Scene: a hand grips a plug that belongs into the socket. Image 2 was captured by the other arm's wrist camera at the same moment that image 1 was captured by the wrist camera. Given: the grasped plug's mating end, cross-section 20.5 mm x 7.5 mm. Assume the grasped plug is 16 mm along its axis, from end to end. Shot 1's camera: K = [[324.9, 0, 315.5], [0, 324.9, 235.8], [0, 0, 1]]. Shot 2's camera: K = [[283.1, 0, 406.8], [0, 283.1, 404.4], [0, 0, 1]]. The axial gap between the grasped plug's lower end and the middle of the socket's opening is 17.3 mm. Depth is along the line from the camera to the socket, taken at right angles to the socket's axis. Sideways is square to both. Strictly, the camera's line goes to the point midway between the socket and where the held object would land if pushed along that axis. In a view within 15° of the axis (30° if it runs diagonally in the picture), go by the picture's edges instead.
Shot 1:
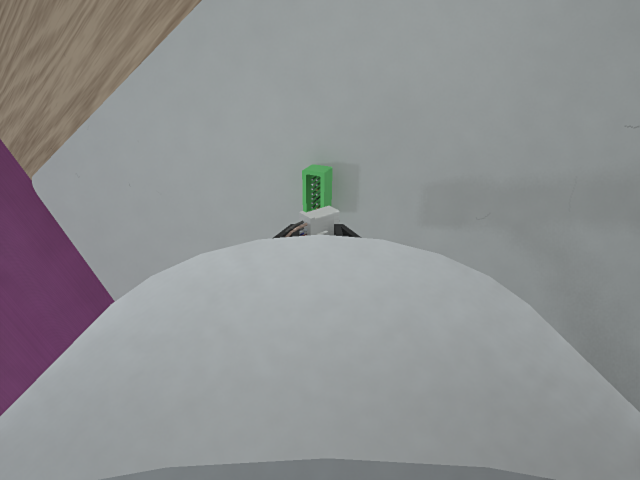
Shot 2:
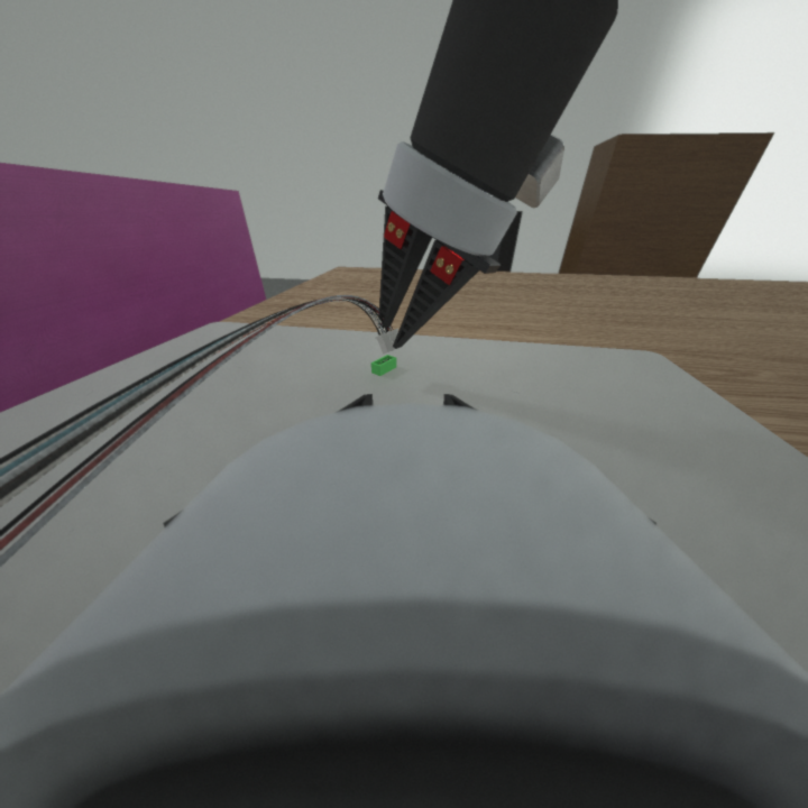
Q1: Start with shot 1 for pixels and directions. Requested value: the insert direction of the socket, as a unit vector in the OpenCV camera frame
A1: [0.41, -0.44, 0.80]

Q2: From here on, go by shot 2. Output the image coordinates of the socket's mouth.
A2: (383, 360)

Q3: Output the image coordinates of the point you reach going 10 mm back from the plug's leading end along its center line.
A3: (389, 339)

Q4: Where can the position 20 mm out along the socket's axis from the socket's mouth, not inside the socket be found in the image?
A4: (383, 340)

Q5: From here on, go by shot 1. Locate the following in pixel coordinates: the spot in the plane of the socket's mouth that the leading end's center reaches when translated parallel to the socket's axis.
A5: (346, 214)

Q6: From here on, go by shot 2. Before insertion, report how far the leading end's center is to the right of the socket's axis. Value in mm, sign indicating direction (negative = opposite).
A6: 8.9

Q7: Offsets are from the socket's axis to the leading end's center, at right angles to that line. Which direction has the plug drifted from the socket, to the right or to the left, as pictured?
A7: It has drifted to the right.

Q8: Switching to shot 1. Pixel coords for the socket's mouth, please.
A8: (313, 195)

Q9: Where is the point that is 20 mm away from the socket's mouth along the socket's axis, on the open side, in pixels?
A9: (294, 210)

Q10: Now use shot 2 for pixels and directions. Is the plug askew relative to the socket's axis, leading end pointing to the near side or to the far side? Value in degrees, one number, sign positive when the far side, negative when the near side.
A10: -20

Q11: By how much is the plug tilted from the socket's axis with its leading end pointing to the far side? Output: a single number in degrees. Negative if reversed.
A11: -20

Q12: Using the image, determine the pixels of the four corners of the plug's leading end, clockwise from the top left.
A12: (382, 354), (397, 347), (403, 345), (388, 352)

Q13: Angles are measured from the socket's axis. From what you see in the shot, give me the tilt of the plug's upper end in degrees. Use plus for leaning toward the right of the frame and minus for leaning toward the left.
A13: -20°

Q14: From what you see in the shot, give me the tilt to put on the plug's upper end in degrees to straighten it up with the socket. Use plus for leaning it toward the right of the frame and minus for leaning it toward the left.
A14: 20°

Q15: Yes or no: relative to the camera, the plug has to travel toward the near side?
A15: No

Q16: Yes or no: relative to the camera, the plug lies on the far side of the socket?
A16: No

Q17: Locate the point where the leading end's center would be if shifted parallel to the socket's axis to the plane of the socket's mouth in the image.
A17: (393, 367)

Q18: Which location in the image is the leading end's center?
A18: (393, 349)

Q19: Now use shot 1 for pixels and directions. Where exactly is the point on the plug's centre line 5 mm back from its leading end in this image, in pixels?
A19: (324, 232)

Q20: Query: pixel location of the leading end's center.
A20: (333, 229)
